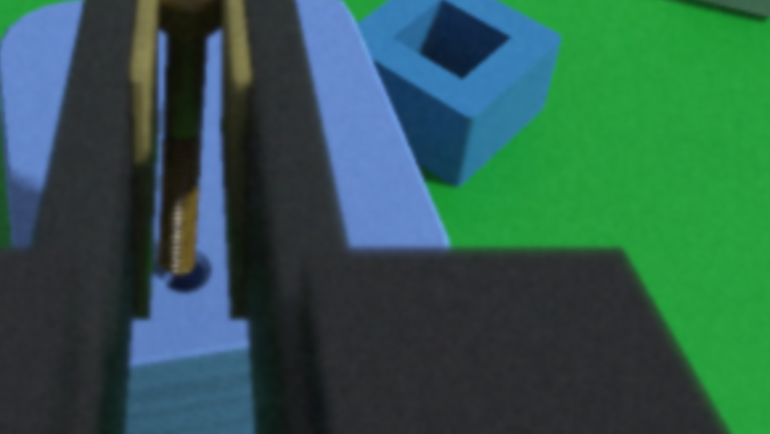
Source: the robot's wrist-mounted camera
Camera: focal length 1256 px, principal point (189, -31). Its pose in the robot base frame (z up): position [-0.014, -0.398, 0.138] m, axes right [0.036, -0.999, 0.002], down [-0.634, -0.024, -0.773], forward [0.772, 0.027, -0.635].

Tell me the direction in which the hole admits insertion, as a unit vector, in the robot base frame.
[0.00, 0.00, -1.00]

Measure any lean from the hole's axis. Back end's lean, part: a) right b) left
a

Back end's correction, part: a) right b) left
b

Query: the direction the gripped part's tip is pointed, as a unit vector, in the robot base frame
[-0.15, 0.03, -0.99]

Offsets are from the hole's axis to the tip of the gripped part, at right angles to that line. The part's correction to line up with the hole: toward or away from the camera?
Toward

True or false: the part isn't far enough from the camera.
False

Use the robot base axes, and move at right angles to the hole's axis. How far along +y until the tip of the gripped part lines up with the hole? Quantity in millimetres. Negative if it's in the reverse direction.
-1

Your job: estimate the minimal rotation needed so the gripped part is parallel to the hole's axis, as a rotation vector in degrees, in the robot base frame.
[-2, -9, 0]

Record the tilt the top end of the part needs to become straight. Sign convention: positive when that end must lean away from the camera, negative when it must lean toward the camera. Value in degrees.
-9°

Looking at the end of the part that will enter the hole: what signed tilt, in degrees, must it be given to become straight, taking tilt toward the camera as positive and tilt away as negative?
-9°

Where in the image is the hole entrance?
(182, 269)

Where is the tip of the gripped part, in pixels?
(176, 261)

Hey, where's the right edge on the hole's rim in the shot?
(203, 269)

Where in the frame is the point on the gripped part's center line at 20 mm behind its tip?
(184, 103)

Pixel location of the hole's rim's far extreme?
(182, 252)

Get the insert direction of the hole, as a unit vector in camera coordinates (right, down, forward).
[0.00, 0.77, 0.63]

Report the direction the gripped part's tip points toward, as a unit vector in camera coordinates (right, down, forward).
[-0.04, 0.86, 0.51]

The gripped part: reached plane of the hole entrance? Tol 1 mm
yes

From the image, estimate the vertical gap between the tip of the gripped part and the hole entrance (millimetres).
0

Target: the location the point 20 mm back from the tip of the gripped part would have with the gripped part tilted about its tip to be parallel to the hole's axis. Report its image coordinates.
(175, 125)

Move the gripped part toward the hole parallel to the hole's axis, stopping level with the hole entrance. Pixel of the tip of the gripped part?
(176, 264)

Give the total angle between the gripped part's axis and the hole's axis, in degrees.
9
